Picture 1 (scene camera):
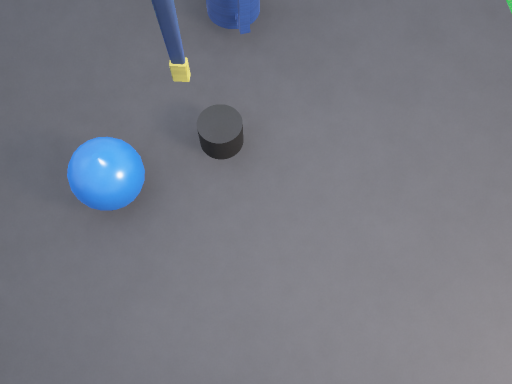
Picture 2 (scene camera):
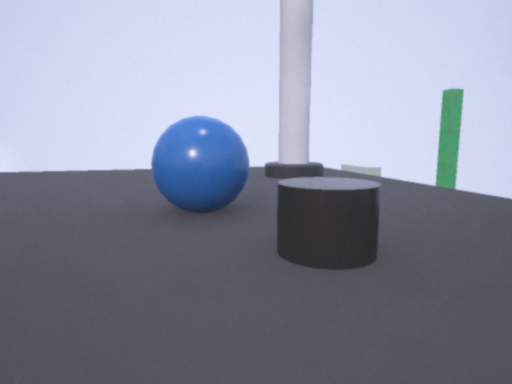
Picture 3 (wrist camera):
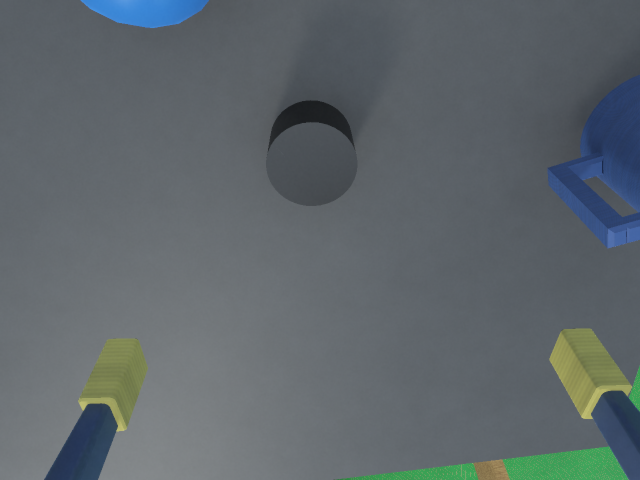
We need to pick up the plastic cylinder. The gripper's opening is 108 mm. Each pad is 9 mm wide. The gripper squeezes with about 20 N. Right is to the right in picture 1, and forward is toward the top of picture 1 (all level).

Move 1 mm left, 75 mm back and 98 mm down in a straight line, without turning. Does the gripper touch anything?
No
